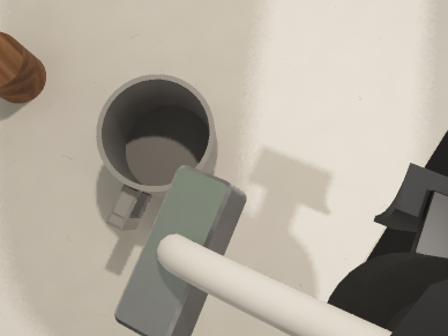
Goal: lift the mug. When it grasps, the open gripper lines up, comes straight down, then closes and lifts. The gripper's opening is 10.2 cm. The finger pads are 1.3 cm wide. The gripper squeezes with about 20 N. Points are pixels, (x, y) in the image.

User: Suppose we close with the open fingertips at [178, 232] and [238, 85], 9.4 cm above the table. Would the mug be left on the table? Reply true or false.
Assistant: true
